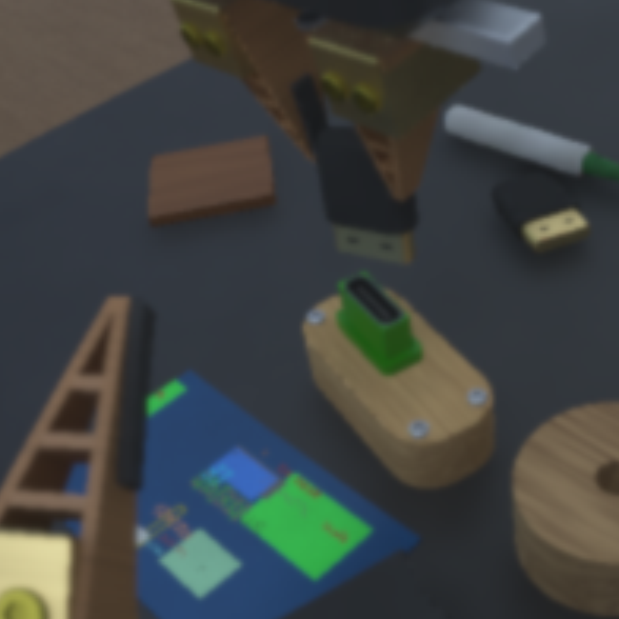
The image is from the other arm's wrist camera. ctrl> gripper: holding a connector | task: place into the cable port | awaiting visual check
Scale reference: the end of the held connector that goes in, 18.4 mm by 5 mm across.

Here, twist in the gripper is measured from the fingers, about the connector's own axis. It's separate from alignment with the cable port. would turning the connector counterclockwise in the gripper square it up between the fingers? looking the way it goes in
no
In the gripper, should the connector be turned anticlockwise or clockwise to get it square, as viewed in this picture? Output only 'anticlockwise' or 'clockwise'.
clockwise
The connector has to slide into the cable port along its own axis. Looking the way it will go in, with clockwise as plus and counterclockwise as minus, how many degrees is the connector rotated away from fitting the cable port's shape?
-35°
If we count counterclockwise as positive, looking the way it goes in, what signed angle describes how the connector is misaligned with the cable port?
35°
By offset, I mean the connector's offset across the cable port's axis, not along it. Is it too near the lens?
Yes
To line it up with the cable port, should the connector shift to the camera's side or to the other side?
the other side
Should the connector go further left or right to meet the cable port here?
left
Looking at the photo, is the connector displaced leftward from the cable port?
No
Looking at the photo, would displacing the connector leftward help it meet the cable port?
Yes
